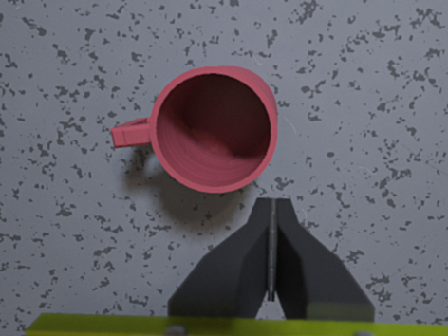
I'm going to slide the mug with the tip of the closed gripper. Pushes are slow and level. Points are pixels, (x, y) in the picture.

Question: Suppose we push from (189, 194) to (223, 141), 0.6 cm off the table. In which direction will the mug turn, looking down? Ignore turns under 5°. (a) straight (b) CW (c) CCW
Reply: c
